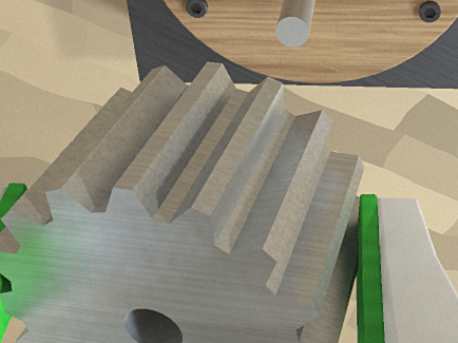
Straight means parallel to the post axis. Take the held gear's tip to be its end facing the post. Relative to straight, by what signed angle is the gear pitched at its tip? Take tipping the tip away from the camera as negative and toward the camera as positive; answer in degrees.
+3°

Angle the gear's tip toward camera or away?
away

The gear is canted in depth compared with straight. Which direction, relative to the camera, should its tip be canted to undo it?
Away from the camera

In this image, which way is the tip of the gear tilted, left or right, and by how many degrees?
Right, 9 degrees

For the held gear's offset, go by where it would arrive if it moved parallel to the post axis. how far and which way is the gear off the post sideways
3 mm left

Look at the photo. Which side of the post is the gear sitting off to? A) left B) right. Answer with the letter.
A

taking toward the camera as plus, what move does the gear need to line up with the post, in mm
+2 mm

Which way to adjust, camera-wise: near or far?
Near.
